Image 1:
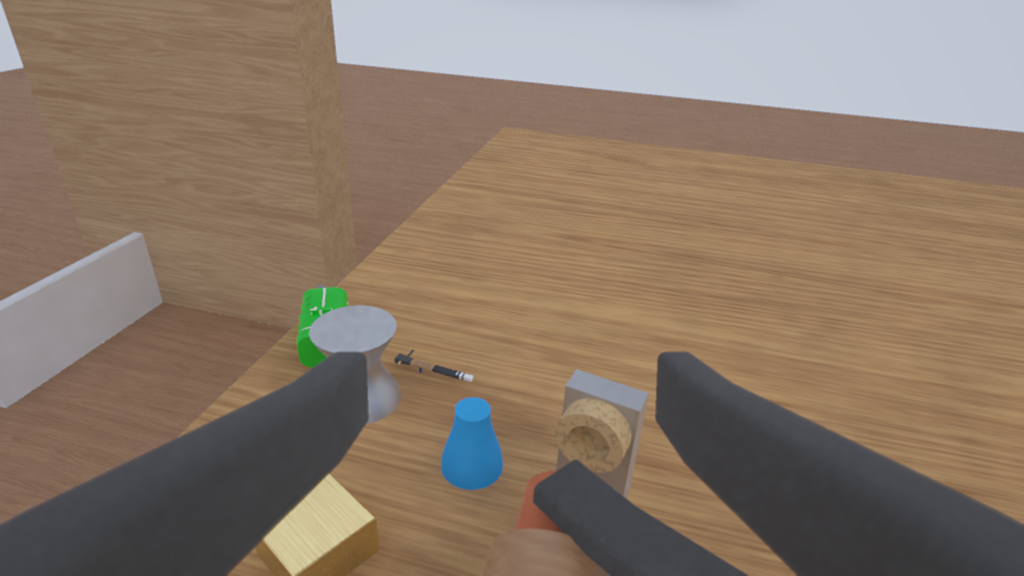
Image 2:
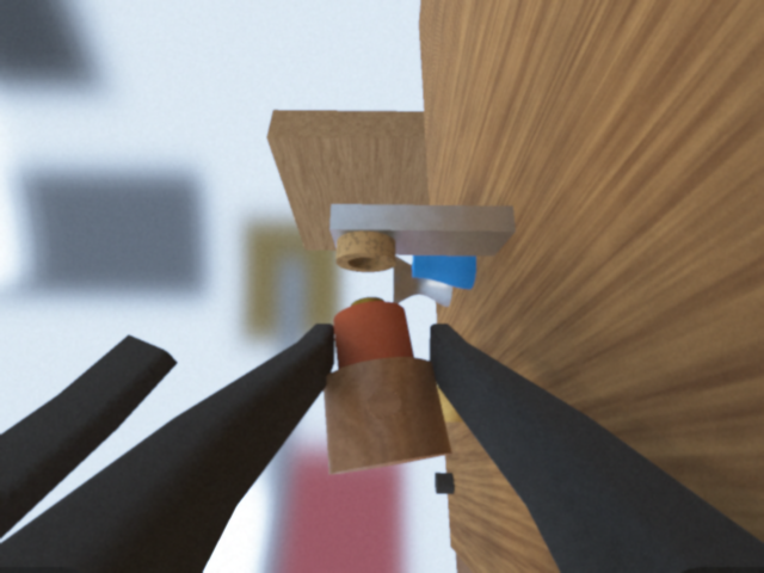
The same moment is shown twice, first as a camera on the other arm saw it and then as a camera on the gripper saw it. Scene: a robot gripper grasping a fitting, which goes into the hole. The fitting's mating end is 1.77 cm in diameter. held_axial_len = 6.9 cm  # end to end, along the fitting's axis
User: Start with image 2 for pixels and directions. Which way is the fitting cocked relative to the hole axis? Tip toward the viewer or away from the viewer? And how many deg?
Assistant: away, 13°
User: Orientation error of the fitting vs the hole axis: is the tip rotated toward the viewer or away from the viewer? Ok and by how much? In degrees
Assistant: away, 13°
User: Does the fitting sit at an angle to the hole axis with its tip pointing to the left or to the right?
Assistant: left
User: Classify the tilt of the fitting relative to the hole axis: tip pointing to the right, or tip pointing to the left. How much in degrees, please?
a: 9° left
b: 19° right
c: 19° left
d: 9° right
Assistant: a
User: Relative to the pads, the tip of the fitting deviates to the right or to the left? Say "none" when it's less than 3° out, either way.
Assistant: left
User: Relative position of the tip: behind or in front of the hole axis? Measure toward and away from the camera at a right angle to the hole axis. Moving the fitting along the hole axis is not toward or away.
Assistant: in front
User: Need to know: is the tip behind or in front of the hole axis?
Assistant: in front
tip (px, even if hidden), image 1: [572, 483]
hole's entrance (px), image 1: [588, 443]
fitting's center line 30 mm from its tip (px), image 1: [558, 556]
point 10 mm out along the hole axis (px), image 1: [579, 459]
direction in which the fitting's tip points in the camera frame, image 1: [0.25, -0.62, 0.75]
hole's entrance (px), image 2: [365, 263]
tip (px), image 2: [367, 304]
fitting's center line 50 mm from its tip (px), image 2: [383, 412]
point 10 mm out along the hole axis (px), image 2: [365, 282]
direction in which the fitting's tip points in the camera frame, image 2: [-0.15, -0.87, 0.47]
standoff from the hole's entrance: 22 mm
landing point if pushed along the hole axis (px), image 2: [368, 262]
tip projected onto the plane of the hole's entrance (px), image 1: [592, 447]
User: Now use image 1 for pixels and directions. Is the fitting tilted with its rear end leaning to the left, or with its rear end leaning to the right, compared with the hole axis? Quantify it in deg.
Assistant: right, 15°
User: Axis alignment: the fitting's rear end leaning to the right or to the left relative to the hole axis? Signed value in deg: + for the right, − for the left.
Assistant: 15
